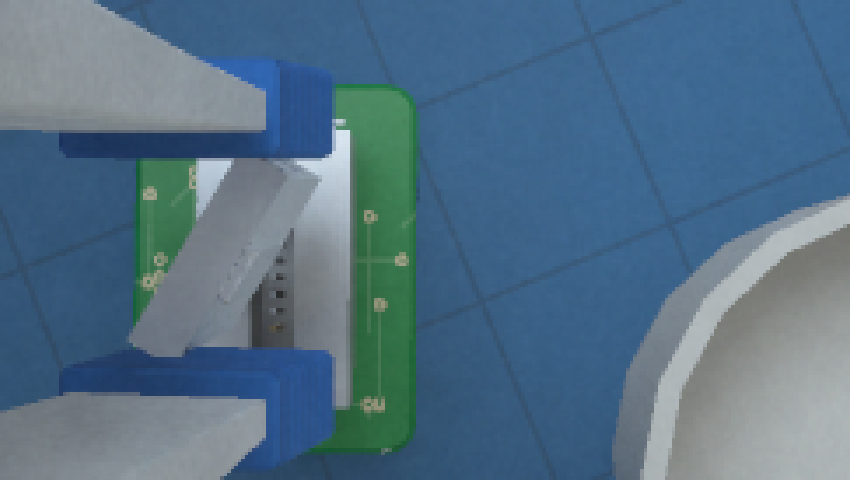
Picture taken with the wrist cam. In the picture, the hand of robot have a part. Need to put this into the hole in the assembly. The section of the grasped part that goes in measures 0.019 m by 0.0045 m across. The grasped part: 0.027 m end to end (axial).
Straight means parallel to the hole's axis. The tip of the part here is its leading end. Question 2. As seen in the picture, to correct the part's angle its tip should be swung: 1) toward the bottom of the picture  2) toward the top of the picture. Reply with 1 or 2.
1
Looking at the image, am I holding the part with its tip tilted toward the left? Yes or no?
No
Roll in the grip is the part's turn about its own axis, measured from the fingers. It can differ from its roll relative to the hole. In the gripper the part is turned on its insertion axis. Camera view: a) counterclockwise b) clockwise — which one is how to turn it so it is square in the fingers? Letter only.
a
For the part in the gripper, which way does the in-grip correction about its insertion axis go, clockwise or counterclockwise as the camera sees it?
counterclockwise
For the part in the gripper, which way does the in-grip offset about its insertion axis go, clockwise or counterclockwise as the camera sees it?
clockwise
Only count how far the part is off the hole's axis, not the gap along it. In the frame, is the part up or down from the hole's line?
It's up from the line in the frame.
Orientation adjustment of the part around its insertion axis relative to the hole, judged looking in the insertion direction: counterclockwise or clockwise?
counterclockwise
